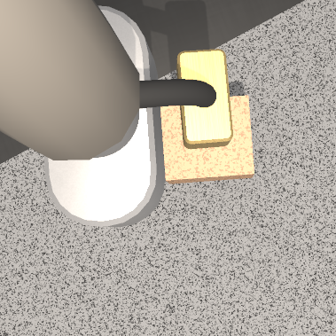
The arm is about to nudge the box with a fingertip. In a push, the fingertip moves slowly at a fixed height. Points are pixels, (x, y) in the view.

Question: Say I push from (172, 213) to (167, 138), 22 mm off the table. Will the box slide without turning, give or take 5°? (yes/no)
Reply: no
